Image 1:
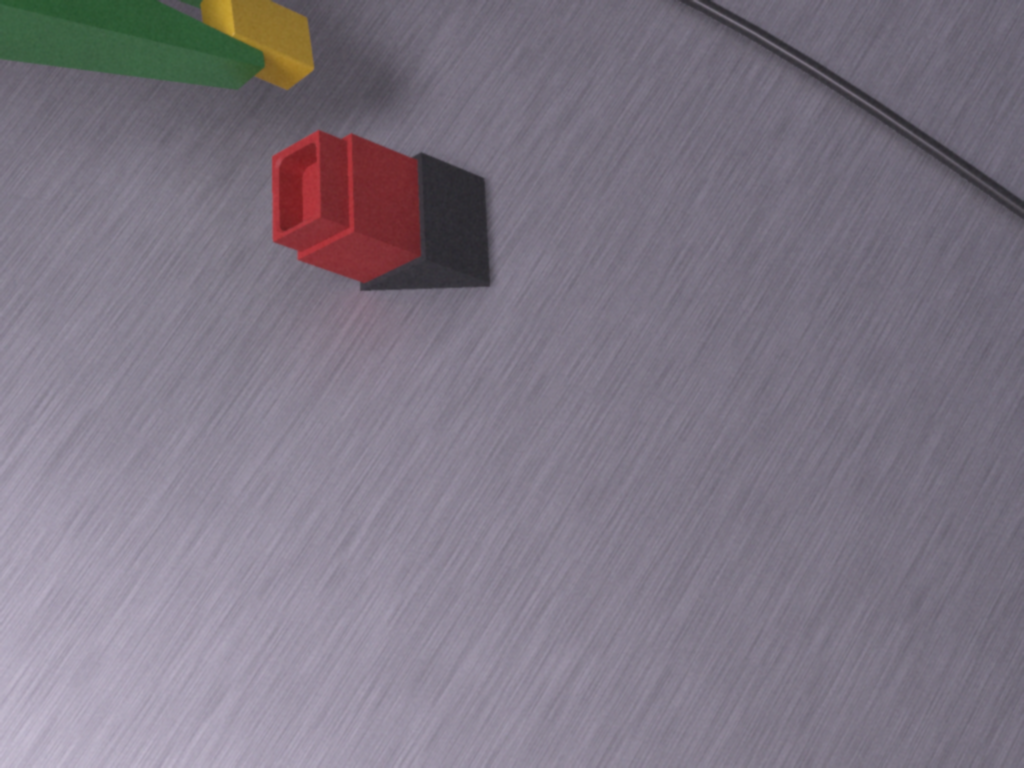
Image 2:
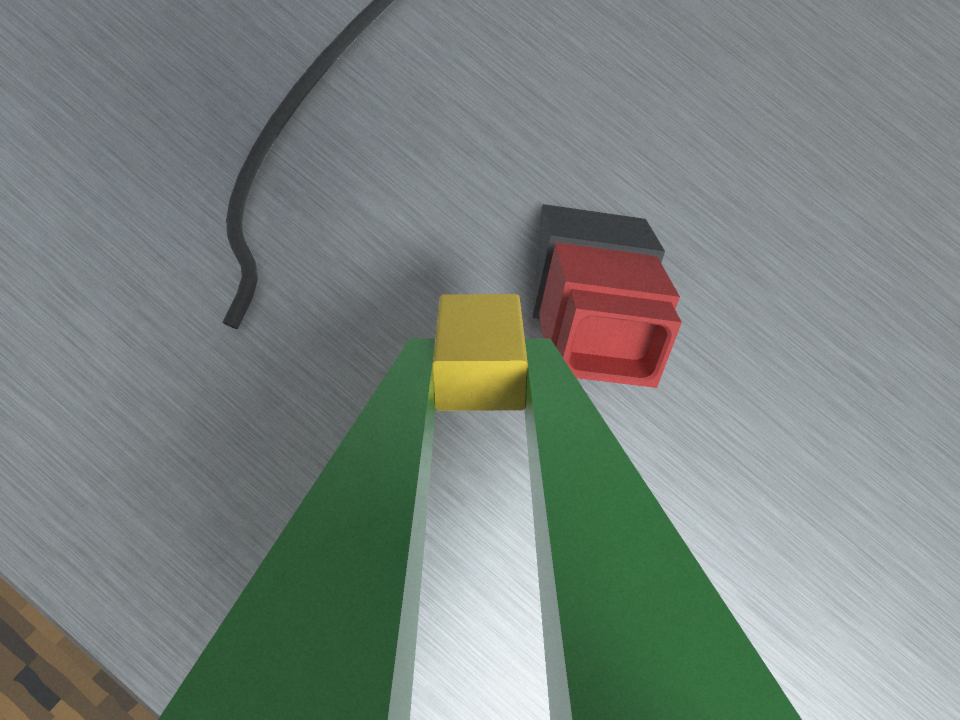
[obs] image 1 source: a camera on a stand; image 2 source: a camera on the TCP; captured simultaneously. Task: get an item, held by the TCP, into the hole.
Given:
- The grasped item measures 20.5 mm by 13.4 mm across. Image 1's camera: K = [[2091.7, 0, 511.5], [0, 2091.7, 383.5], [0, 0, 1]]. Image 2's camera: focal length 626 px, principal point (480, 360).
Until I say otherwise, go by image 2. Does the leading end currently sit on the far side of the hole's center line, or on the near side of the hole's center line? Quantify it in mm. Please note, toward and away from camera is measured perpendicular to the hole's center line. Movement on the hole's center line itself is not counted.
Near side, 22 mm
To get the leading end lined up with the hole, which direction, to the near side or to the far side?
Far side
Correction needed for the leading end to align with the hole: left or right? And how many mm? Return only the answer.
Right, 35 mm
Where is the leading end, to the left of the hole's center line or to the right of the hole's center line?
Left
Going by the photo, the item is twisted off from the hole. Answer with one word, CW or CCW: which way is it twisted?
CCW
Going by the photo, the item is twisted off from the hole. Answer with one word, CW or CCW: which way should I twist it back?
CW
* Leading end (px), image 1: (297, 53)
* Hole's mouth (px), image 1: (295, 186)
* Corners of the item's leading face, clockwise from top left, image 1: (279, 38), (307, 15), (315, 69), (286, 91)
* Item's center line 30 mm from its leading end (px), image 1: (220, 19)
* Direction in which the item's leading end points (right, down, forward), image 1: [0.69, 0.23, 0.69]
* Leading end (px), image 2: (479, 316)
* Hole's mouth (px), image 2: (618, 349)
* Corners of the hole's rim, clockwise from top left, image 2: (582, 316), (671, 328), (652, 381), (567, 370)
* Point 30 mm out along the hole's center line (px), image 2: (641, 417)
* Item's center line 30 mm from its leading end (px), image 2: (480, 383)
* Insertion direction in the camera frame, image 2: [0.00, -0.56, 0.83]
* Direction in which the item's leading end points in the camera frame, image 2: [0.00, -0.55, 0.84]
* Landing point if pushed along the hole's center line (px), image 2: (479, 306)
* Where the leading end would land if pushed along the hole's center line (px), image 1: (310, 59)
